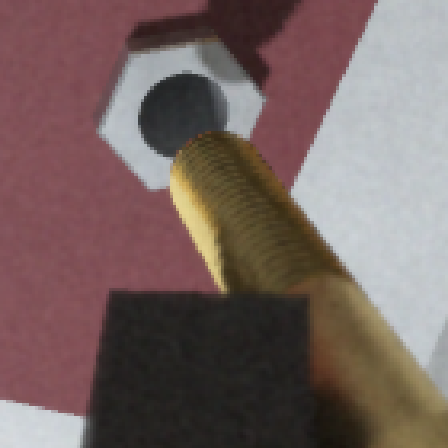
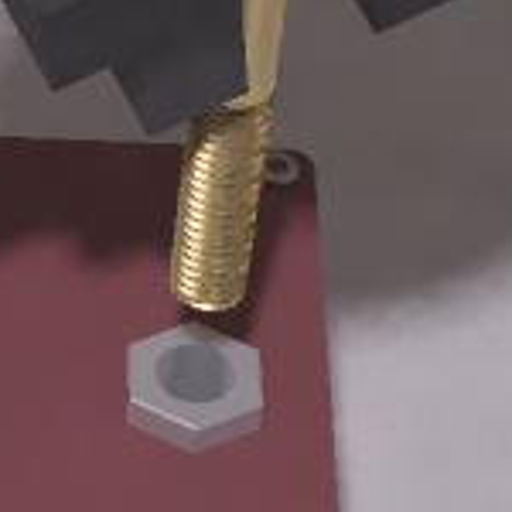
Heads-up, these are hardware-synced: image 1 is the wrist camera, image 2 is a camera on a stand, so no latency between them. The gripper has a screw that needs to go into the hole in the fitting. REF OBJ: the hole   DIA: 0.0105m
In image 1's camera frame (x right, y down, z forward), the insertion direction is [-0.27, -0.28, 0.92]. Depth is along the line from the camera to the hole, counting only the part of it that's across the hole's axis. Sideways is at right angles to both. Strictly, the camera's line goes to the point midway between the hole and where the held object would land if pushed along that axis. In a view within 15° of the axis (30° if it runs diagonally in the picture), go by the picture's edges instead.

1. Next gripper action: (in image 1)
It's lined up and straight, so push it straight in.
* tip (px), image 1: [214, 174]
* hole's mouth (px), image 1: [184, 116]
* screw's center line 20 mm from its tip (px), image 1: [269, 259]
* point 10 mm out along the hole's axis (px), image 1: [202, 151]
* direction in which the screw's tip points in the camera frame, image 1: [-0.29, -0.24, 0.93]
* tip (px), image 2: [207, 286]
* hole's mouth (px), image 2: [195, 373]
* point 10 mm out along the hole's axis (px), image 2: [202, 319]
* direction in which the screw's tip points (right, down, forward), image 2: [-0.02, 0.71, 0.70]
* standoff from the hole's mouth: 16.0 mm
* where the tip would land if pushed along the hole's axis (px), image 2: [195, 373]
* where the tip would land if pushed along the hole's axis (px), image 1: [183, 116]
